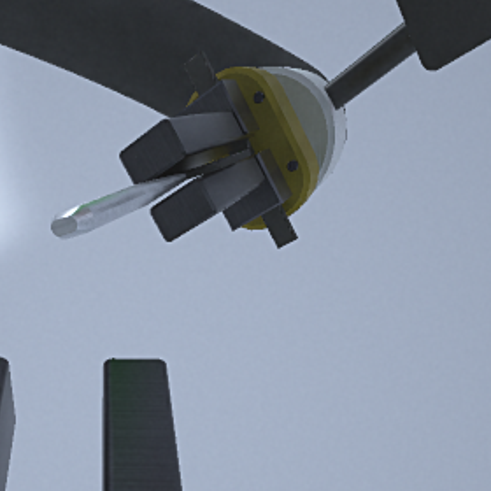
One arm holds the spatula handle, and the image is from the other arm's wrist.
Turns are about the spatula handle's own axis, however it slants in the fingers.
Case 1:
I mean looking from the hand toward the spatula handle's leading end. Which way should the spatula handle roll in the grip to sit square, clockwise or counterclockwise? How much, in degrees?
clockwise, 14°
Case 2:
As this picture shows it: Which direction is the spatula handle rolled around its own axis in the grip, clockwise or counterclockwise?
clockwise
